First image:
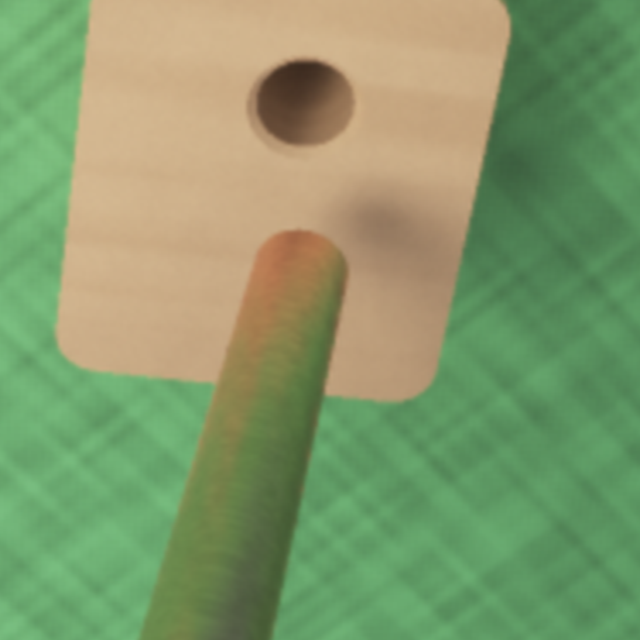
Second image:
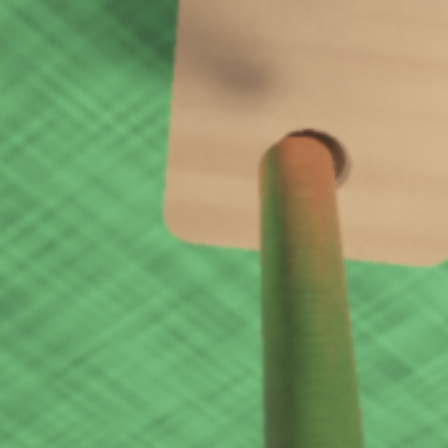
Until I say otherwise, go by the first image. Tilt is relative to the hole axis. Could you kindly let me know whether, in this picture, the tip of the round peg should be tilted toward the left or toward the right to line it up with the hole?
The tip should be tilted toward the left.

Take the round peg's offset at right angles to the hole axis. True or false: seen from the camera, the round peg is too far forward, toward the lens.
False

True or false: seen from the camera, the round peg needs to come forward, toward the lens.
True

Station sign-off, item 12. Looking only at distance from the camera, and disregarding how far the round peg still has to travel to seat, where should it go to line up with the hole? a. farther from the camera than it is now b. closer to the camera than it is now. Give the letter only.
b
